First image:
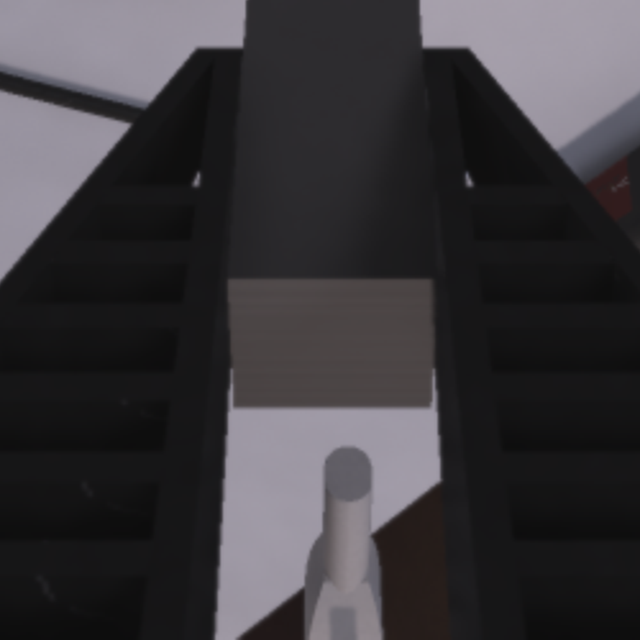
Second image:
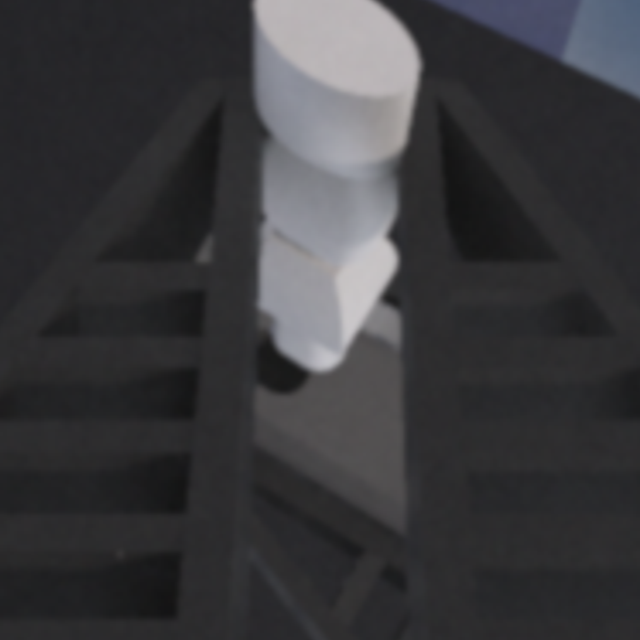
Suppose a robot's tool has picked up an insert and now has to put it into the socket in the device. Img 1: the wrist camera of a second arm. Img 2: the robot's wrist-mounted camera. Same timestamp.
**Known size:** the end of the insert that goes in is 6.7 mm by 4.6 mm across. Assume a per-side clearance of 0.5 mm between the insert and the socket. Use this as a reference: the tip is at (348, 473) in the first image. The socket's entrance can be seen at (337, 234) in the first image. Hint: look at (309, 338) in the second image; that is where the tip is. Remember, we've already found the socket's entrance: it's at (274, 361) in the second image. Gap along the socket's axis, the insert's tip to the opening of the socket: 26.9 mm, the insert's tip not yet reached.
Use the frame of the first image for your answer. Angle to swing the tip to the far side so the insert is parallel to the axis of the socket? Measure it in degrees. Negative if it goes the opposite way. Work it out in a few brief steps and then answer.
Tip at (348, 473)
20 mm back along its center line: (343, 602)
If it were straight, that would be at (347, 598)
The difference has a component of 3.9 px to the near side
At about 8.92 px/mm, that's 3.9 / 8.92 = 0.4 mm
Its tail end leans asin(0.4 / 20) = 1° that way, so its tip points to the far side
So: -1
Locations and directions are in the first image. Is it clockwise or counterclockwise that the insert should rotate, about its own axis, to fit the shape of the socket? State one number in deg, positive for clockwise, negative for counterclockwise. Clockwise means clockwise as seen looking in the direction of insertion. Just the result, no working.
-1
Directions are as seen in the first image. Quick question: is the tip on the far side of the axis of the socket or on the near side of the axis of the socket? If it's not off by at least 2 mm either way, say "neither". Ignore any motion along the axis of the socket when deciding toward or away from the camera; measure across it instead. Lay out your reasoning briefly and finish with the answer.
Tip at (348, 473), socket at (337, 234)
Gap along the axis ≈ 26.9 mm
Pushed straight in, it lands at (349, 276)
Its miss has a component of 41.7 px to the near side
Scale that way ≈ 8.43 px/mm
Offset = 41.7 / 8.43 = 4.9 mm
So: near side
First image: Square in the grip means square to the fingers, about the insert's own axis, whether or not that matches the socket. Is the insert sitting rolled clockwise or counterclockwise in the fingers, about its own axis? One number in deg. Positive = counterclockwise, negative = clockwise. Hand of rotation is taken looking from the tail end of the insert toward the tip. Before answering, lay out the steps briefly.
Across its tip, its midline runs from (324, 473) to (372, 473)
Square in the fingers, that would run from (327, 463) to (369, 484)
So it's rolled about 32° clockwise
So: -32
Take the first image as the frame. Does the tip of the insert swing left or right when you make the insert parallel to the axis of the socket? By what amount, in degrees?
left, 1°
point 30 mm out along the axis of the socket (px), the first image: (336, 451)
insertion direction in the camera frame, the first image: [0.00, -0.83, -0.56]
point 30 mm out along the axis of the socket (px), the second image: (266, 290)
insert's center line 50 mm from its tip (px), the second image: (323, 176)
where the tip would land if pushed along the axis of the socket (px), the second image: (311, 397)
